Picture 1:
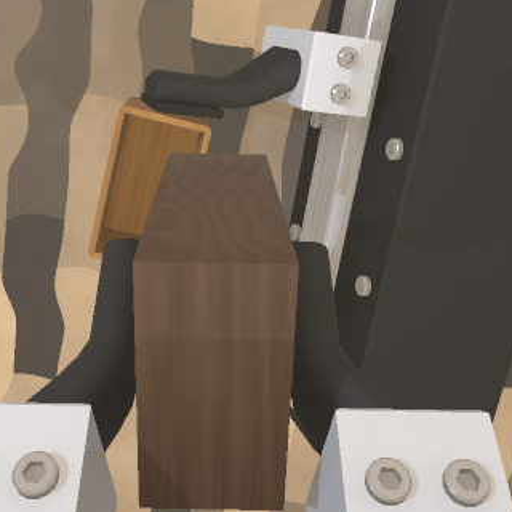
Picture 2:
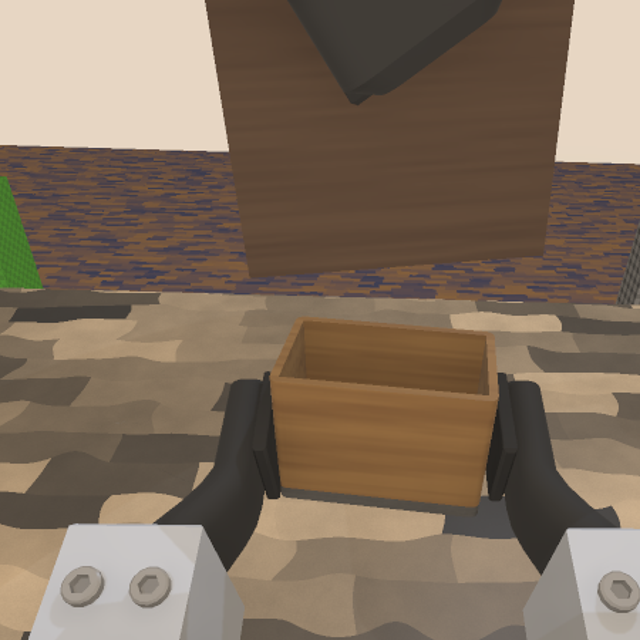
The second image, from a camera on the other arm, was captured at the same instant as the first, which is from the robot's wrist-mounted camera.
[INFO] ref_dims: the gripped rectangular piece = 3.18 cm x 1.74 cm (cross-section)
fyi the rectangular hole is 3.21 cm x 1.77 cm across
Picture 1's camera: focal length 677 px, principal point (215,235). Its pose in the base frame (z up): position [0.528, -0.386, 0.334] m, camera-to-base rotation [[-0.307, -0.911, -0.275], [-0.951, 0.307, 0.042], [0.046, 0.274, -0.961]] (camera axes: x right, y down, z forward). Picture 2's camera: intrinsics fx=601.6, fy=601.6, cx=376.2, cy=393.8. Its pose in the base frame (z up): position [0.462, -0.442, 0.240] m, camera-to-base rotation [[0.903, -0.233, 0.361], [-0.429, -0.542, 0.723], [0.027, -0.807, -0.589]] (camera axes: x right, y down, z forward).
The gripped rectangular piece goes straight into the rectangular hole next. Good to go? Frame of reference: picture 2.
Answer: No. Swing the gripped rectangular piece's tail end 4 deg right and 3 deg closer to the camera, pivoting on its tip. Turn it 13 deg clockwise, as seen from its tail end. Shift the gripped rectangular piece 1 mm right and 14 mm farther from the camera. Then push it straight in.
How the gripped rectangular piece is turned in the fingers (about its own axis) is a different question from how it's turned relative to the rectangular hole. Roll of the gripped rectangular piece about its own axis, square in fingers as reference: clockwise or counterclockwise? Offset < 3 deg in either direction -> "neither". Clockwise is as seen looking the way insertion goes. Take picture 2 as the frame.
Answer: neither
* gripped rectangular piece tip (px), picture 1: (216,237)
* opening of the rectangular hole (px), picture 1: (148,193)
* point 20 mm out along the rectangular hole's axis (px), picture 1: (143,215)
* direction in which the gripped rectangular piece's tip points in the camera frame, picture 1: [0.01, -0.33, 0.94]
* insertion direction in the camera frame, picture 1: [-0.05, -0.28, 0.96]
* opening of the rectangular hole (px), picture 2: (388,354)
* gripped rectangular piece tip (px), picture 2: (388,239)
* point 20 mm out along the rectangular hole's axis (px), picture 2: (393,236)
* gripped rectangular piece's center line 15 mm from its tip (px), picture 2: (385,101)
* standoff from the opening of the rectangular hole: 25 mm
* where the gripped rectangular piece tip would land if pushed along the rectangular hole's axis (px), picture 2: (381,406)
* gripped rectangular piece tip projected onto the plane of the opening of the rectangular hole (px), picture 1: (210,205)
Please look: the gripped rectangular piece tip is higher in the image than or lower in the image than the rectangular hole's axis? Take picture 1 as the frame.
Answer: lower
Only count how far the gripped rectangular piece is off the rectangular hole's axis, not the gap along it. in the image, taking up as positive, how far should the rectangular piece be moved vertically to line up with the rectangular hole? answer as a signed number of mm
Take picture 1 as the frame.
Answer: +3 mm
